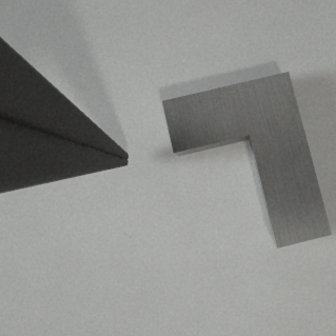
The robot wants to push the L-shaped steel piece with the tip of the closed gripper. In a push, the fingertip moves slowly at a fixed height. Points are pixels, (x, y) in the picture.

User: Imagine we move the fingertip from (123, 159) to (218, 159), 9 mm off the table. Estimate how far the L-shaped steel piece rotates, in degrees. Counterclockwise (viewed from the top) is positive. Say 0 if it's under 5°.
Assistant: 0
